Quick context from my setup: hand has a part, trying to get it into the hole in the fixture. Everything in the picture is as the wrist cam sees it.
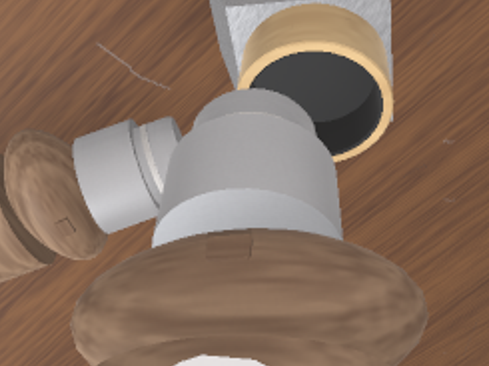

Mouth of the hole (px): (313, 108)
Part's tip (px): (253, 135)
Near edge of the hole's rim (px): (318, 53)
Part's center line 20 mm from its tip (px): (250, 203)
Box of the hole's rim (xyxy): [248, 53, 380, 156]
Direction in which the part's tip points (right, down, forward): [0.05, -0.61, 0.79]
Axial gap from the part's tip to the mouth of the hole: 12.3 mm
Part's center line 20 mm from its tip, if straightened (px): (245, 203)
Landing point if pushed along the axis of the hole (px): (258, 101)
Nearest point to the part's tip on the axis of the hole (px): (313, 143)

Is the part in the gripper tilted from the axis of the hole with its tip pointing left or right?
Left

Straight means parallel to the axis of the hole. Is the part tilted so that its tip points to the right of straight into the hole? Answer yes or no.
no
